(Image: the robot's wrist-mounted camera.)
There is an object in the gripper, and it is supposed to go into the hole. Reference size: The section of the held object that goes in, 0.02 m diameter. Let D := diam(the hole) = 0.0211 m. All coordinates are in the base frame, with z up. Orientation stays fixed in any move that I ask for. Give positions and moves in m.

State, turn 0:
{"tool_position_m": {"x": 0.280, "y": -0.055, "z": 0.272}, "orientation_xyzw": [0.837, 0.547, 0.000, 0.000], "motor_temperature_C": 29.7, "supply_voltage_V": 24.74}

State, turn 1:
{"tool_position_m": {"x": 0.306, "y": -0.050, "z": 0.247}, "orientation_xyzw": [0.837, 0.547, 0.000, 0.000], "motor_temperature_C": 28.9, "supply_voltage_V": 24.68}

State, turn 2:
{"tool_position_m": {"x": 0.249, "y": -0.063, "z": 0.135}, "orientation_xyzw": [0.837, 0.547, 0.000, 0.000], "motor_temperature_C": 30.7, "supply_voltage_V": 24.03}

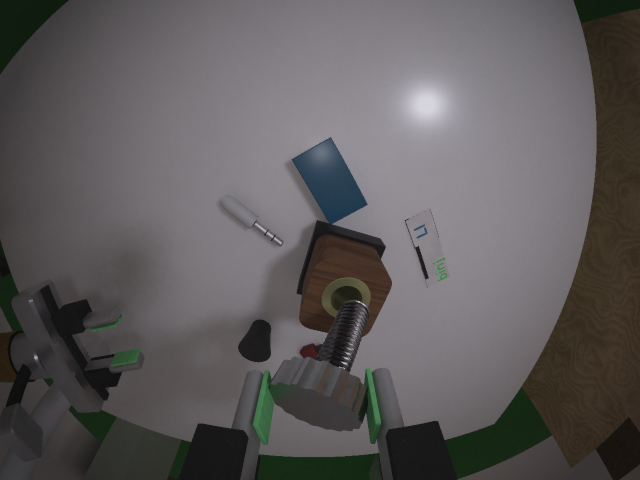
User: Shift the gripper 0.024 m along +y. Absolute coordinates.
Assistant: {"x": 0.249, "y": -0.039, "z": 0.135}

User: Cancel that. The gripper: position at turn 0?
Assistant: {"x": 0.280, "y": -0.055, "z": 0.272}

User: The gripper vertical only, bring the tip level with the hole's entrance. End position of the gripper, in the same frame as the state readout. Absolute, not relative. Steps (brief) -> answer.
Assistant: Now at {"x": 0.249, "y": -0.063, "z": 0.135}
Move by {"x": 0.000, "y": 0.000, "z": -0.005}
x: 0.249 + 0.000 = 0.249
y: -0.063 + 0.000 = -0.063
z: 0.135 - 0.005 = 0.130
Final answer: {"x": 0.249, "y": -0.063, "z": 0.130}
